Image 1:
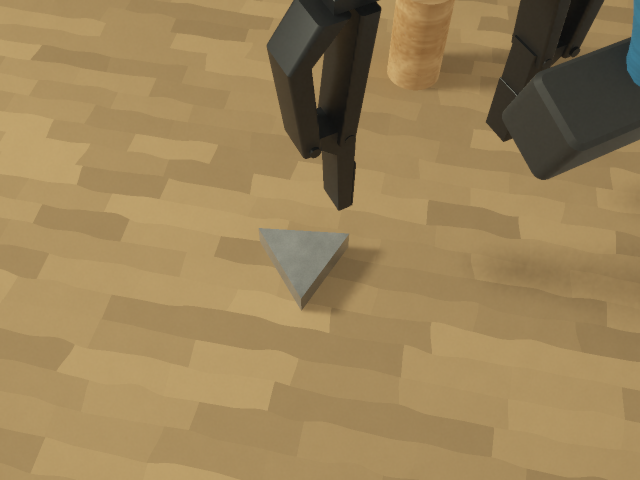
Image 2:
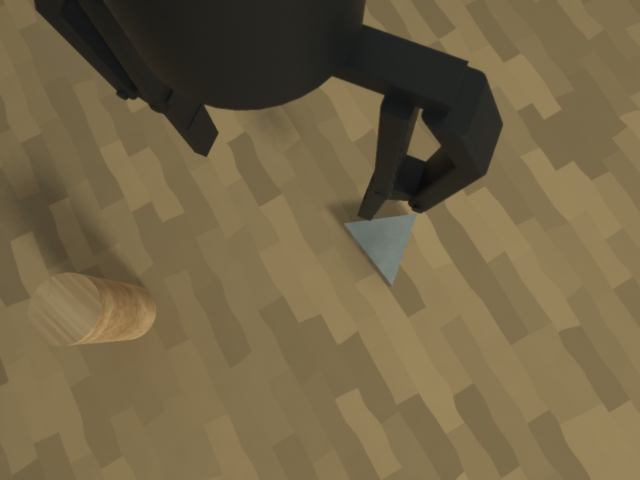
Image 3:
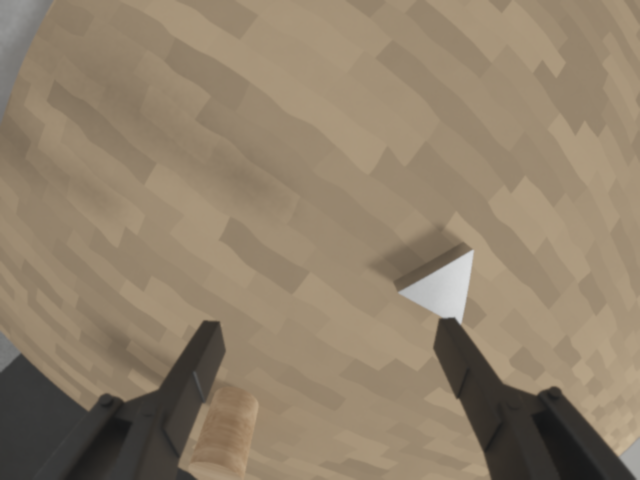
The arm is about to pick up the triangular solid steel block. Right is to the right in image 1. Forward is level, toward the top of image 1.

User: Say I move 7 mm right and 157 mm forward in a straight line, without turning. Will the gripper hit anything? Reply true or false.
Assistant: false
